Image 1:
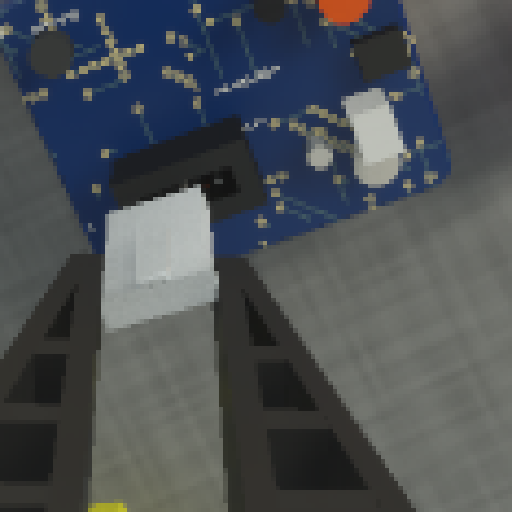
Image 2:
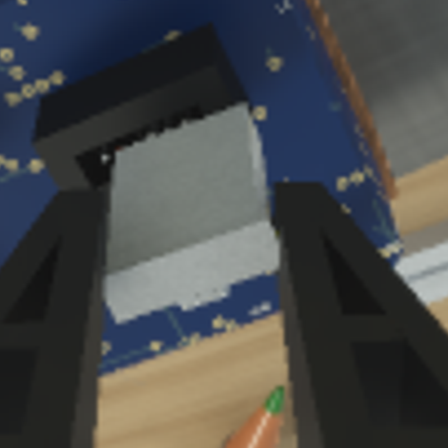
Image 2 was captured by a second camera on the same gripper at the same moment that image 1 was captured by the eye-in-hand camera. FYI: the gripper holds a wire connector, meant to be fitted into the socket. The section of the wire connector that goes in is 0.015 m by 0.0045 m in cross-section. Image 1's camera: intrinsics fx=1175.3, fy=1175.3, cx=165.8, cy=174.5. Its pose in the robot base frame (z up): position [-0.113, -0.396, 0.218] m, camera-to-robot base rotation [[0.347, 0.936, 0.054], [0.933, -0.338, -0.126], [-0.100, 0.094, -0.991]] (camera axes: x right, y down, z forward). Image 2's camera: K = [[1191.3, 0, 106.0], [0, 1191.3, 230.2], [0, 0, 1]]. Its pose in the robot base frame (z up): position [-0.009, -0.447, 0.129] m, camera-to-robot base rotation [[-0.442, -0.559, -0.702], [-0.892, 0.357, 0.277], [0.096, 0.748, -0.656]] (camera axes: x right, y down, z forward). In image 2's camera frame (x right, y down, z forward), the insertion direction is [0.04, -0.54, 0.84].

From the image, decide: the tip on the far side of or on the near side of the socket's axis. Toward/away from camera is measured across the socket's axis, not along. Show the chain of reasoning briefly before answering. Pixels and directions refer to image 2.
Image 2: tip at [187, 144], socket at [144, 147]
Image 1: tip at [158, 211], socket at [189, 195]
Let g be the gap along the axis, d the offset away from image 2's camera, and s the offset to the right in image 2
s ≈ 4.7 mm
In image 2 it looks -0.6 mm out along the axis: 0.48 g + 0.88 d - 0.03 s = -0.6
In image 1 it looks 2.1 mm out along the axis: 0.4 g - 0.91 d - 0.14 s = 2.1
Solving: g = 2.5 mm, d = -1.9 mm
Final answer: Near side
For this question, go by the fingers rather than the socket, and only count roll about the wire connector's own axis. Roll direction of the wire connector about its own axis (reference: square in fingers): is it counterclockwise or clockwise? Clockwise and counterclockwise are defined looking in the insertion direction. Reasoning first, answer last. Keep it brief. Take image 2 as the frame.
Across its tip, its midline runs from [123, 167] to [252, 119]
Square in the fingers, that would run from [118, 146] to [256, 141]
So it's rolled about 21° counterclockwise
Final answer: Counterclockwise
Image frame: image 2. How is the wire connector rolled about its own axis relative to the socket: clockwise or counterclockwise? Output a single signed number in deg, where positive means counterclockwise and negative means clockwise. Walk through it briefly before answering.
Across its tip, its midline runs from [123, 167] to [252, 119]
Matched to the socket, that would run from [125, 170] to [251, 116]
So it's rolled about 3° clockwise
Final answer: -3
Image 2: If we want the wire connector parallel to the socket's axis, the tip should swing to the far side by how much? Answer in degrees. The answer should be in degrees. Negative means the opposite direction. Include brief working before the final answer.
Tip at [187, 144]
20 mm back along its center line: [189, 236]
If it were straight, that would be at [189, 245]
The difference has a component of 9.3 px to the near side
At about 8.91 px/mm, that's 9.3 / 8.91 = 1.0 mm
Its tail end leans asin(1.0 / 20) = 3° that way, so its tip points to the far side
Final answer: -3
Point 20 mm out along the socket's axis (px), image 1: [193, 251]
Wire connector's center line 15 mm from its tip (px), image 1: [159, 258]
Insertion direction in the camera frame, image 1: [-0.01, -0.38, 0.93]
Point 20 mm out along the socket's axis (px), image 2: [140, 246]
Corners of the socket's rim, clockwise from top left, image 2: [73, 156], [198, 103], [215, 138], [92, 189]
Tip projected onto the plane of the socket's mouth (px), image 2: [186, 132]
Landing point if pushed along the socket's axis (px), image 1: [158, 204]
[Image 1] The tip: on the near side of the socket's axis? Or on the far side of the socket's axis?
Far side
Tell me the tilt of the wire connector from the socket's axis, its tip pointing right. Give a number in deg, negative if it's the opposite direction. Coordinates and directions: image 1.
0
